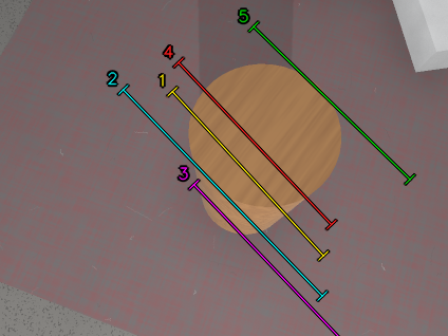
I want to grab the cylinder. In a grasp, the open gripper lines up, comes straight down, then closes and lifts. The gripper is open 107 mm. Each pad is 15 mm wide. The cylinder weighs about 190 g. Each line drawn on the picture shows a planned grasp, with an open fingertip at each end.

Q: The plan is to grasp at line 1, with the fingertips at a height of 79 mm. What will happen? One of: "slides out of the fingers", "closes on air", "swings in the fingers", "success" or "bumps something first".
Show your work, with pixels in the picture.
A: Open fingertips: [172, 91] and [323, 255]
Way in: clear.
The fingers overlap it by 26 mm from their tips.
Width at the pads: 61 mm
Once gripped, the pads press on it about 5° from head-on.
Weight: about 190 g
Center of mass: [251, 169], 10 mm horizontally from the middle of where it's gripped
The pads can hold that.
Answer: success
